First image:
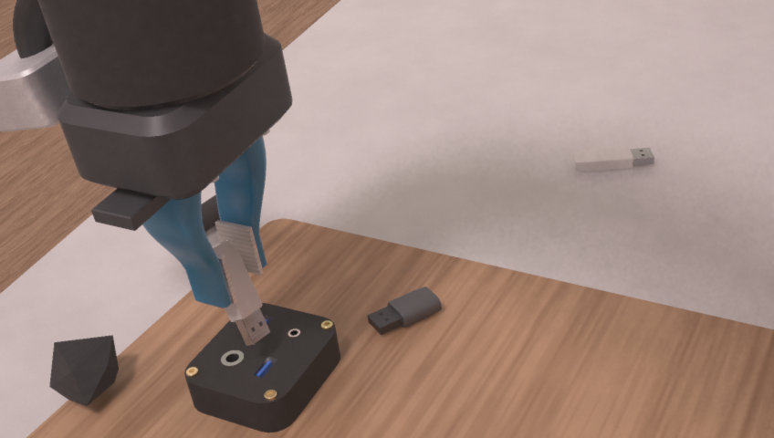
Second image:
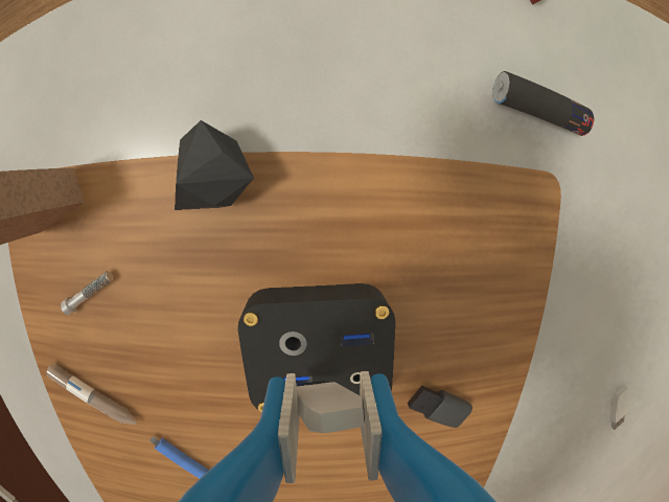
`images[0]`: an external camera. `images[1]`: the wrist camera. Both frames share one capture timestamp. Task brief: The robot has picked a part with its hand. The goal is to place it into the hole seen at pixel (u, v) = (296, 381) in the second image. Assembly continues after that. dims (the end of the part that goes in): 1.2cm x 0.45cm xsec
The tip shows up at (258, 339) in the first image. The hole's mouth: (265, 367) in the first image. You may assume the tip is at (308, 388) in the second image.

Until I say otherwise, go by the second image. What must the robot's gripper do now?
Swing the part's rear end 9° left and 26° farther from the camera, pivoting on its tip. Shift the part 4.4 mm left and 4.5 mm farther from the camera. Then guide it straight in.

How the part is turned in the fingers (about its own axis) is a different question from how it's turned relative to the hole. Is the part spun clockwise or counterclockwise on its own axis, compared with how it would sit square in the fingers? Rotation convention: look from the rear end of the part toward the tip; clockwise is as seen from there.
counterclockwise

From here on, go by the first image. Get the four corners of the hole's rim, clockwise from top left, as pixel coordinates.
(268, 356), (277, 359), (262, 377), (252, 375)

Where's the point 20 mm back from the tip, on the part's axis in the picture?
(239, 297)

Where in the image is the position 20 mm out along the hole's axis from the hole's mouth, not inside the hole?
(256, 331)

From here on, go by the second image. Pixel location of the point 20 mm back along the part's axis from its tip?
(320, 399)

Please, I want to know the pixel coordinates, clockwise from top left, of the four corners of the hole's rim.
(280, 377), (312, 376), (312, 386), (281, 387)

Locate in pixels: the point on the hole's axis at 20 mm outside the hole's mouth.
(295, 414)

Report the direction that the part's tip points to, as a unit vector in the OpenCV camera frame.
[-0.25, 0.22, 0.94]

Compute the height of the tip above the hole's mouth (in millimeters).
10.5

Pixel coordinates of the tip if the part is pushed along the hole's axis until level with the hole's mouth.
(308, 372)

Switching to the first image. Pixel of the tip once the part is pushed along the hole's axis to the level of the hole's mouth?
(263, 357)
